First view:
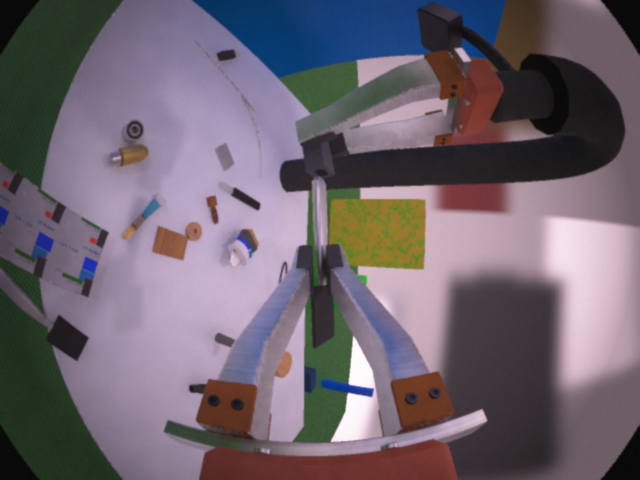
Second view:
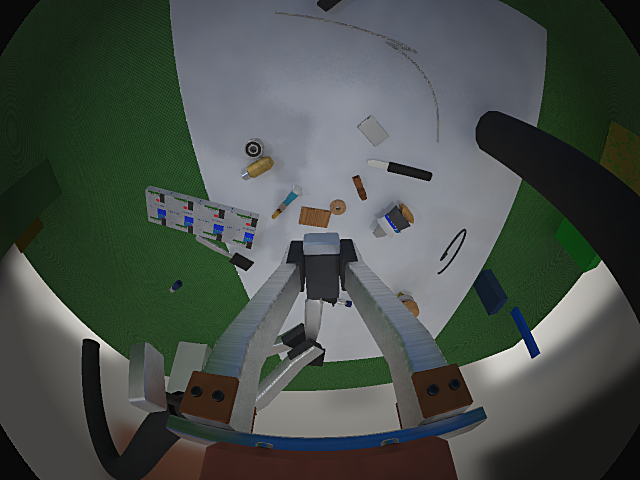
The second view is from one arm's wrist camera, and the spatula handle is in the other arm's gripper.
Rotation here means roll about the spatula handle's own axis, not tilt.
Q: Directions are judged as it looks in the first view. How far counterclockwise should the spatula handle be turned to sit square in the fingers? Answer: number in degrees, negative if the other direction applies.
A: -26
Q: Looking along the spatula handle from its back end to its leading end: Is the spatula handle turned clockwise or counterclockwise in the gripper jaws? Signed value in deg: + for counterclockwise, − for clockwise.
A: 26
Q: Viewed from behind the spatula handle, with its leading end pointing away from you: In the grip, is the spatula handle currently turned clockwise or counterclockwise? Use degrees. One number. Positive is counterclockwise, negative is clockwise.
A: 26
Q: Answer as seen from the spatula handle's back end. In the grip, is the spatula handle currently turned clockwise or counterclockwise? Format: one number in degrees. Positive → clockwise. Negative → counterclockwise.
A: -26
